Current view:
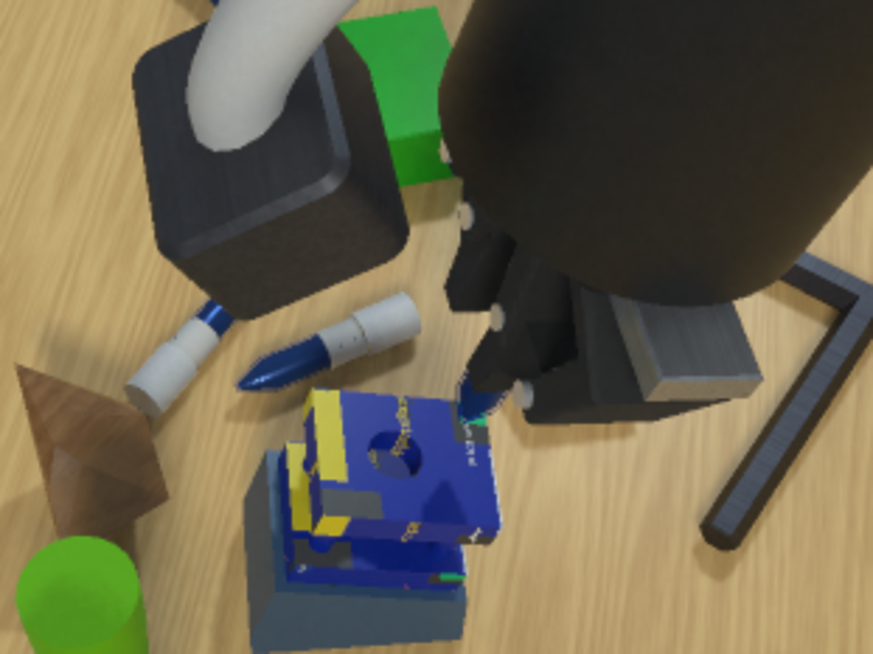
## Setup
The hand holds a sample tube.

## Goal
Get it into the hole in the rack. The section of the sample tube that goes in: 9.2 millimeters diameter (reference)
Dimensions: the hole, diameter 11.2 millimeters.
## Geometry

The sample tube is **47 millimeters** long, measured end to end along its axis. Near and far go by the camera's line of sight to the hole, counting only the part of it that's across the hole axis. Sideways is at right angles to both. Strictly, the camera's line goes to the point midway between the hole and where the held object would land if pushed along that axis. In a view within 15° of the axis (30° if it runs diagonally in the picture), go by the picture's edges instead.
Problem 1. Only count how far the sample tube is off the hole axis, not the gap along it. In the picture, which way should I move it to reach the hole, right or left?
left
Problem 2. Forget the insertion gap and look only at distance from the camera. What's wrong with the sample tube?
Too far from the camera.
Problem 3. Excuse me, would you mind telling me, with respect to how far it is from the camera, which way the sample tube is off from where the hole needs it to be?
Too far from the camera
